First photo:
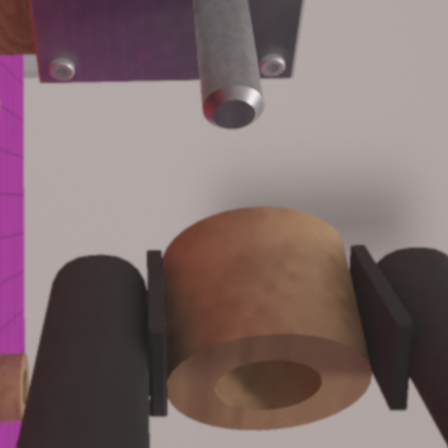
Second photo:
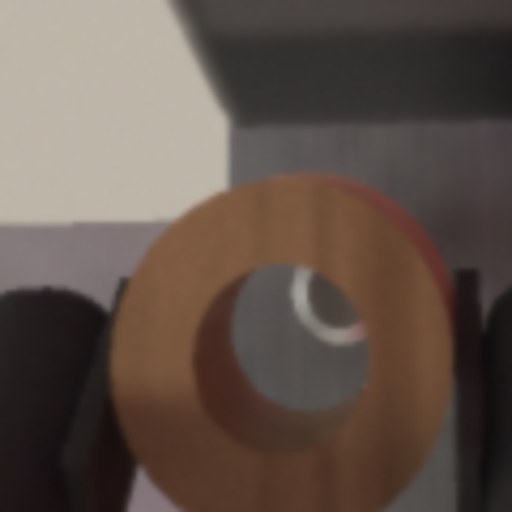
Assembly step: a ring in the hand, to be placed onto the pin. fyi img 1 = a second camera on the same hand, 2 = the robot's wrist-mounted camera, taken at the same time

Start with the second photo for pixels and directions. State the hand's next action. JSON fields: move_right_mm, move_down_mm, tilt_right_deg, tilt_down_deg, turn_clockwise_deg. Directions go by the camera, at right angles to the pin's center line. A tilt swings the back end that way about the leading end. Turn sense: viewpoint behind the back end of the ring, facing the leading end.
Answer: {"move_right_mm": 0.0, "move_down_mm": 0.0, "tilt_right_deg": 0, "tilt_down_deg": 0, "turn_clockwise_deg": 0}
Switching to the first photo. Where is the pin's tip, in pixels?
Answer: (234, 114)
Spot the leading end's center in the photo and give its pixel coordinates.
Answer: (252, 261)
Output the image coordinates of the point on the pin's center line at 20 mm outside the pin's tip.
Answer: (245, 207)
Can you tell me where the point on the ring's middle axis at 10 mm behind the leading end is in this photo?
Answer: (260, 322)
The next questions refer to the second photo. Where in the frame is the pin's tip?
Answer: (340, 293)
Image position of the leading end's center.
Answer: (308, 327)
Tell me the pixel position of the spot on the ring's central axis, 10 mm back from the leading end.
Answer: (295, 342)
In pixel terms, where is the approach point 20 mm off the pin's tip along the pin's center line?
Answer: (320, 314)
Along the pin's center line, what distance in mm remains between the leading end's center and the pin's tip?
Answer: 30.1 mm
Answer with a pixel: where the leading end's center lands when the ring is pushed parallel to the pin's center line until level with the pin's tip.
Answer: (340, 293)
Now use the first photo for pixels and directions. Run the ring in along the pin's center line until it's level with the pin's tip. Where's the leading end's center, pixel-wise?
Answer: (234, 114)
